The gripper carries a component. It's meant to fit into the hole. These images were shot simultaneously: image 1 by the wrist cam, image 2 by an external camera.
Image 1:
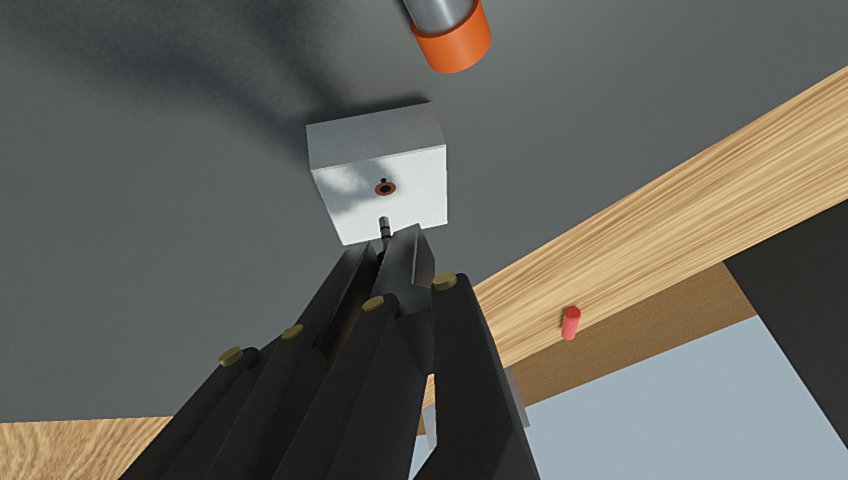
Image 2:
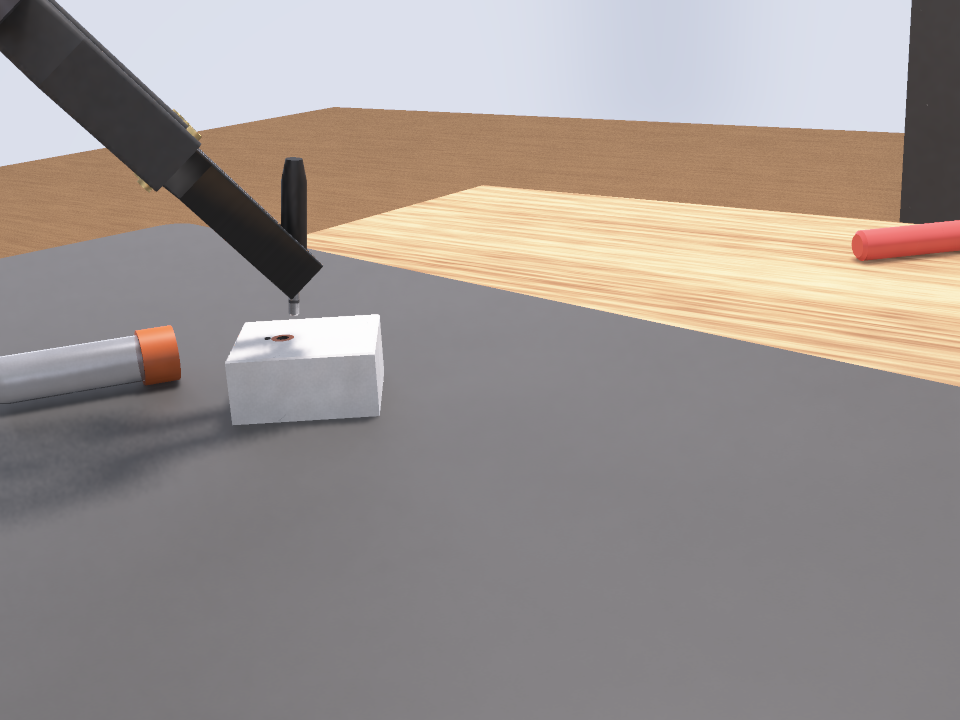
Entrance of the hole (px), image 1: (385, 188)
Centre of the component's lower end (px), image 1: (383, 217)
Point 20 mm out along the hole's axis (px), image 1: (395, 237)
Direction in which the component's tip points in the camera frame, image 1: [-0.19, -0.88, 0.43]
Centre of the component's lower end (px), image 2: (294, 314)
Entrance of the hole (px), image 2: (282, 338)
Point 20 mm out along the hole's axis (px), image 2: (276, 277)
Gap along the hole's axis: 8 mm
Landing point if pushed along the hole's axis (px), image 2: (296, 339)
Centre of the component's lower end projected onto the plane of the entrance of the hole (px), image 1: (379, 198)

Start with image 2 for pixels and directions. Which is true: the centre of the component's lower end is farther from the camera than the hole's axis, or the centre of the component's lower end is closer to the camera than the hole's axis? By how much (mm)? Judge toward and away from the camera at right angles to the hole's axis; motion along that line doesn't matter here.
Closer, 3 mm

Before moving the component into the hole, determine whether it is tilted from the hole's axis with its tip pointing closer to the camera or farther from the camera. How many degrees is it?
Farther, 3 deg

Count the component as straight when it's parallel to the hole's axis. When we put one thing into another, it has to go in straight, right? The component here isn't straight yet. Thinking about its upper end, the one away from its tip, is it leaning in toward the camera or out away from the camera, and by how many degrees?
In toward the camera, 3 degrees.

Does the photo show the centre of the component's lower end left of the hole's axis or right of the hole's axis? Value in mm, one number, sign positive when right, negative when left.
+4

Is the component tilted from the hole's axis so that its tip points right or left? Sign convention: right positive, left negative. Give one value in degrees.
-5

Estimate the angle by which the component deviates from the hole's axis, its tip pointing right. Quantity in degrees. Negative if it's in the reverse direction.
-5
